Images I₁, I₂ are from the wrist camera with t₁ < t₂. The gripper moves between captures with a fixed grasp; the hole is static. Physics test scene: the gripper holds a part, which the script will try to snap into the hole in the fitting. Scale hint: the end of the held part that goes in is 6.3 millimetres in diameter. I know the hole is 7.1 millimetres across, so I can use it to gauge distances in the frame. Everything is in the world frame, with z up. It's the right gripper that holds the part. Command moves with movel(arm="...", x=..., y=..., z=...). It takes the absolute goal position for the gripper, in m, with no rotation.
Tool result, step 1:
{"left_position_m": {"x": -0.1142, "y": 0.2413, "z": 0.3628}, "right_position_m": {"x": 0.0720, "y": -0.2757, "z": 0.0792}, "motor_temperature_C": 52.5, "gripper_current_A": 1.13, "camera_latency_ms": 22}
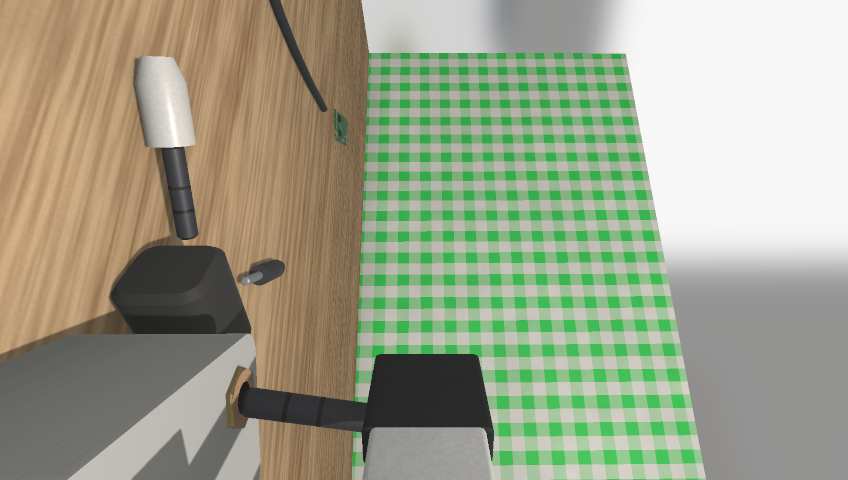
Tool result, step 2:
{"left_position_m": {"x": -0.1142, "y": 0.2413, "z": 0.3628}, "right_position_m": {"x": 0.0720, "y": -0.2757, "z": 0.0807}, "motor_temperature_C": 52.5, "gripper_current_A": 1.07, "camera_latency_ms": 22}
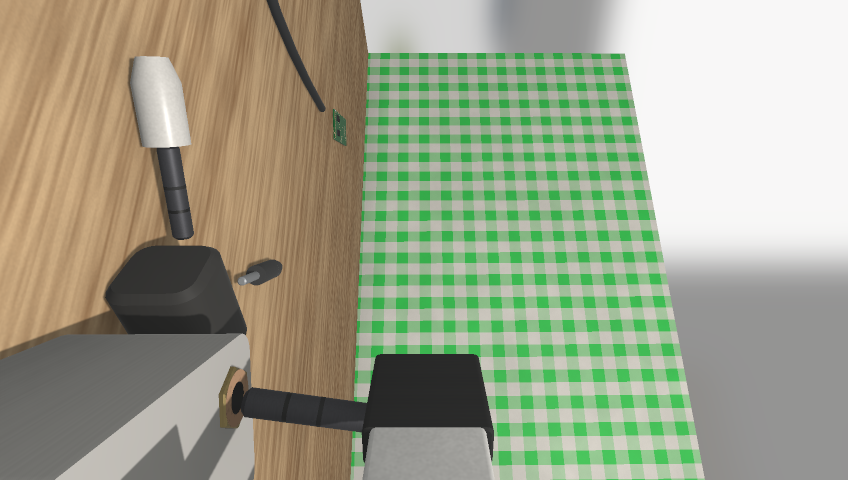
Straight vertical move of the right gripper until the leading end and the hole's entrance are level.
movel(arm="right", x=0.0720, y=-0.2757, z=0.0787)
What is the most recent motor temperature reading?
52.5 C
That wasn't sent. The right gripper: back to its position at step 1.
movel(arm="right", x=0.0720, y=-0.2757, z=0.0792)
